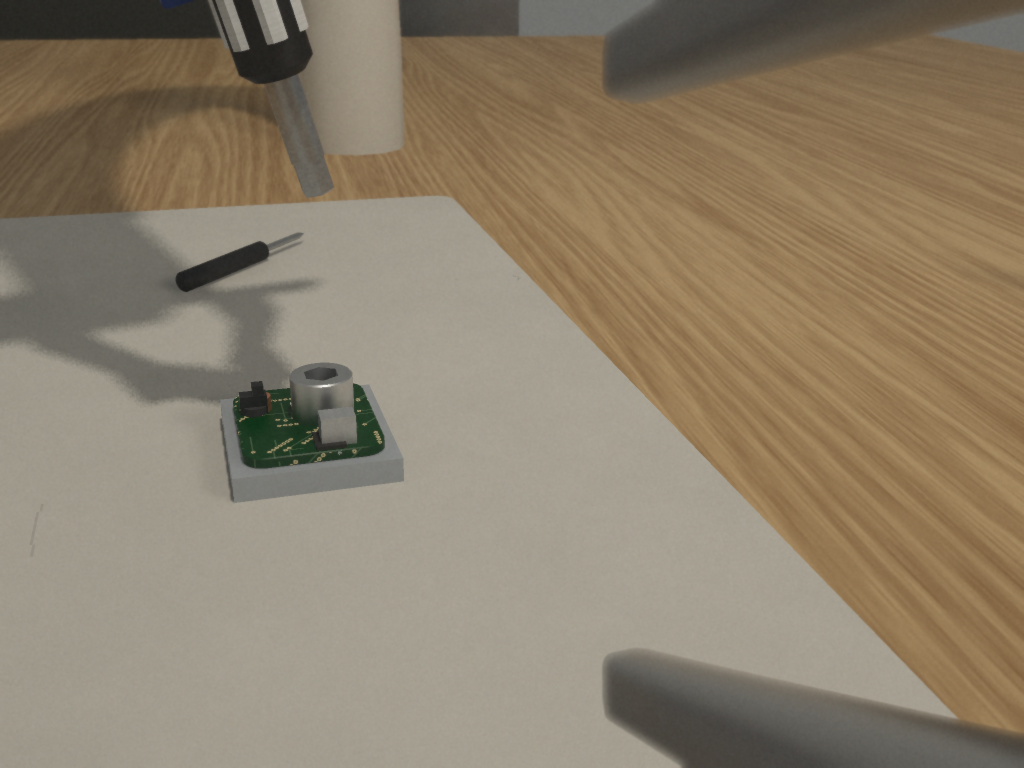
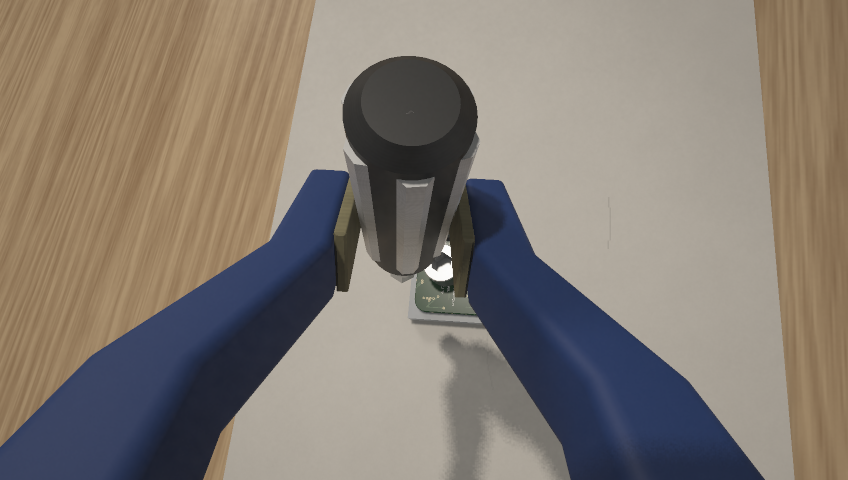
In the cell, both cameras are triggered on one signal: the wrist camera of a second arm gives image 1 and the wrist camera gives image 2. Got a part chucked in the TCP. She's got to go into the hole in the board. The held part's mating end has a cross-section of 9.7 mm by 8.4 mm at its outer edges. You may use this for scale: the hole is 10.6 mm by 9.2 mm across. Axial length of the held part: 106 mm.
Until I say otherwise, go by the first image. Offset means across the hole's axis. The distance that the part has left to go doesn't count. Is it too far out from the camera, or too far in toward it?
Too far out from the camera, 14.7 mm.
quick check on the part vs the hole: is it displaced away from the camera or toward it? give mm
away from the camera, 14.7 mm
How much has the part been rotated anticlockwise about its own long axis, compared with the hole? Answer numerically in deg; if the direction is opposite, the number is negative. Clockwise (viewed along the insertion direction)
3
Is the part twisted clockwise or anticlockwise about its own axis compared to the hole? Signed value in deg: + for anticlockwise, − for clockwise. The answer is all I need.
3
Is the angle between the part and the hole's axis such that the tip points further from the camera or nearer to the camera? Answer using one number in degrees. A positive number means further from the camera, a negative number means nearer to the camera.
5
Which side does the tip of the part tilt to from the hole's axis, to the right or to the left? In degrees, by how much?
right, 15 deg
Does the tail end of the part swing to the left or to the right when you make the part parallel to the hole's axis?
right
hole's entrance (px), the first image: [321, 373]
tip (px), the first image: [319, 191]
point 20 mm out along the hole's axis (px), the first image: [317, 307]
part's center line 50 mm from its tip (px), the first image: [258, 13]
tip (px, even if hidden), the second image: [402, 270]
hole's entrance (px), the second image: [441, 262]
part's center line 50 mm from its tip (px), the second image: [404, 226]
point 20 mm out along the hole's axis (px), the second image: [432, 252]
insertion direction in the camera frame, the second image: [0.21, 0.27, 0.94]
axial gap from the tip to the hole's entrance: 4.95 cm
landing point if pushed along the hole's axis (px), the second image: [430, 292]
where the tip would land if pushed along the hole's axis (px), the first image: [328, 354]
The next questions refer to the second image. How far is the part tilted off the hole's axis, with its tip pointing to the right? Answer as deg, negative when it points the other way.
-16
